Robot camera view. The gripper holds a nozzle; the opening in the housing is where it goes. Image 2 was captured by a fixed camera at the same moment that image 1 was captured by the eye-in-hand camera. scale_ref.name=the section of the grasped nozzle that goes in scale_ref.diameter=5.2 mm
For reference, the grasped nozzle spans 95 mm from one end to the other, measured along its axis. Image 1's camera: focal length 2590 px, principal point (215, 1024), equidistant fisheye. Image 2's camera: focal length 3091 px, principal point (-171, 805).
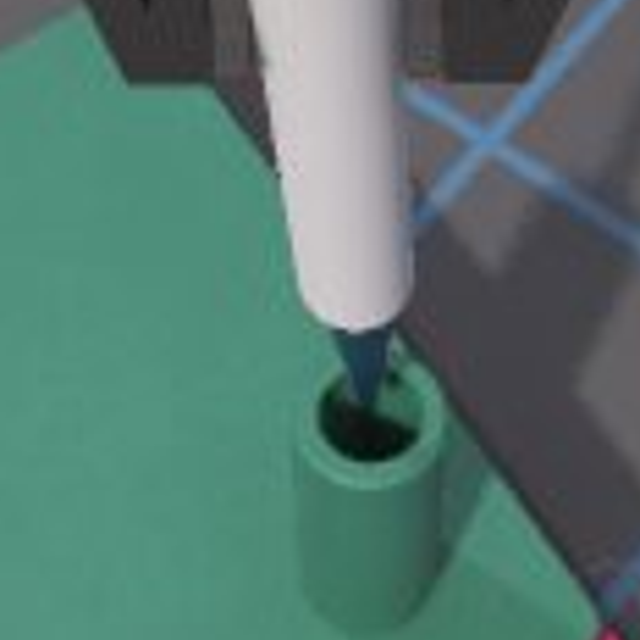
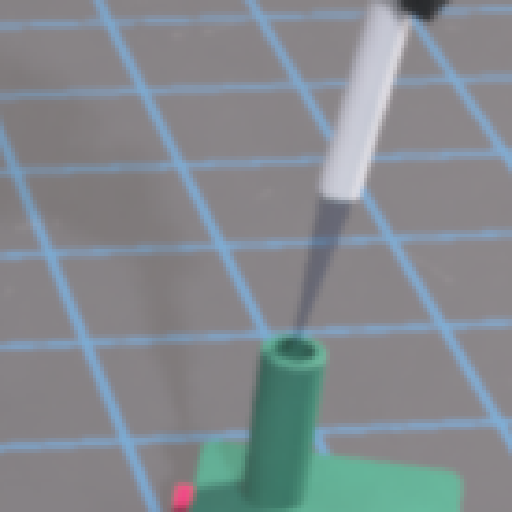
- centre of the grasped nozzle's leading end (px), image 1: (369, 403)
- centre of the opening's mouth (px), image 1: (370, 414)
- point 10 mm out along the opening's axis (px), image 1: (372, 346)
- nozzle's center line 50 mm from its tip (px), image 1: (338, 116)
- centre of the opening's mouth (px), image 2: (293, 349)
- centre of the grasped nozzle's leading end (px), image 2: (295, 341)
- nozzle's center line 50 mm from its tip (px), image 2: (379, 46)
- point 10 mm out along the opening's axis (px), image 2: (301, 295)
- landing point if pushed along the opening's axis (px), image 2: (294, 350)
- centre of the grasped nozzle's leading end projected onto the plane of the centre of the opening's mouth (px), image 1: (369, 413)
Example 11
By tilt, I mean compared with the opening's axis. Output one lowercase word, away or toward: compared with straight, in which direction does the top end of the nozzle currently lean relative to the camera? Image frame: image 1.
toward
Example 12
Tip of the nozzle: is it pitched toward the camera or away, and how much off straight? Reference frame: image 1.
Away, 10°
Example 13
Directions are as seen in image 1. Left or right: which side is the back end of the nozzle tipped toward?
Left
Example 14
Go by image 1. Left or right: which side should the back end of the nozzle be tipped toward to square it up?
Right
